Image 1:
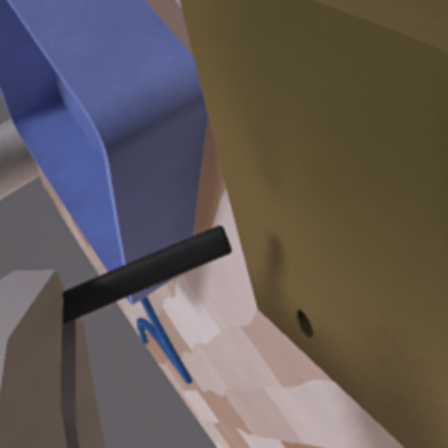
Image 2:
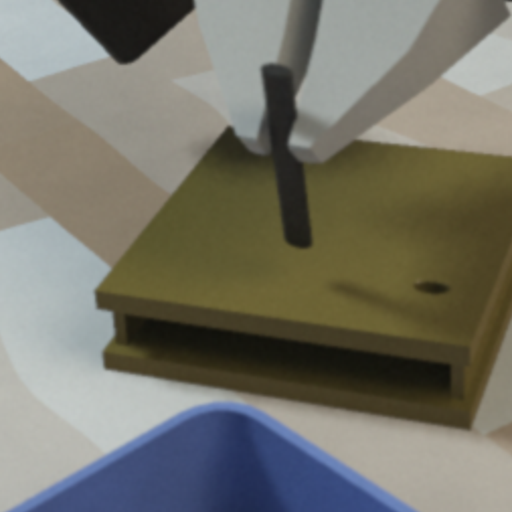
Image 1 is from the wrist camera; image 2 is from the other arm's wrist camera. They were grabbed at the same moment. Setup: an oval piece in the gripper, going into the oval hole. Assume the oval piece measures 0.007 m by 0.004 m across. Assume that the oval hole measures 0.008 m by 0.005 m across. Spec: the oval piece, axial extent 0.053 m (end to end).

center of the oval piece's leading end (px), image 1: [227, 238]
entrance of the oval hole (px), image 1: [304, 324]
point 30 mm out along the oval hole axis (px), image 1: [186, 407]
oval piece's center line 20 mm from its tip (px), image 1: [120, 283]
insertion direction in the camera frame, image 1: [0.78, -0.54, 0.32]
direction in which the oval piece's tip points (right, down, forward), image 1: [0.92, -0.38, 0.09]
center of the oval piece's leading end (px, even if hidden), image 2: [298, 242]
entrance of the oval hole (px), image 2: [431, 286]
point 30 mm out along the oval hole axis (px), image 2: [429, 168]
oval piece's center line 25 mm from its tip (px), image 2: [288, 165]
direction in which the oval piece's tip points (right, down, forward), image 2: [0.10, 0.72, 0.68]
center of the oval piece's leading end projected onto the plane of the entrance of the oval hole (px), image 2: [300, 279]
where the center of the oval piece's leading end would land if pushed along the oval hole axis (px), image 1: [272, 210]
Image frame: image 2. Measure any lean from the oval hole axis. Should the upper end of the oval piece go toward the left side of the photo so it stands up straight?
No
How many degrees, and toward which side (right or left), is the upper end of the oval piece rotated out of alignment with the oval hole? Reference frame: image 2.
2° to the left
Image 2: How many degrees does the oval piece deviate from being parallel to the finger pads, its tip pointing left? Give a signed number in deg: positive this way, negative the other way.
8
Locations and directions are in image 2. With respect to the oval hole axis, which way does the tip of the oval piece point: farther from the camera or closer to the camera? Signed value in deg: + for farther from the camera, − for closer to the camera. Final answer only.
18
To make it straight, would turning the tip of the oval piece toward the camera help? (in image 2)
Yes
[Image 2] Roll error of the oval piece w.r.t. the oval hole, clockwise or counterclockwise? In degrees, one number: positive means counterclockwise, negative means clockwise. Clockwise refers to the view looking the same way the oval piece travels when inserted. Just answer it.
-9
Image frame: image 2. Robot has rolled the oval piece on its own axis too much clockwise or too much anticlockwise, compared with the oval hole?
clockwise
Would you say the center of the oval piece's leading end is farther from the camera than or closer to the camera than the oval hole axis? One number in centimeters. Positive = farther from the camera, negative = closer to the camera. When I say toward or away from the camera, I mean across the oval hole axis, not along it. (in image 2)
0.48
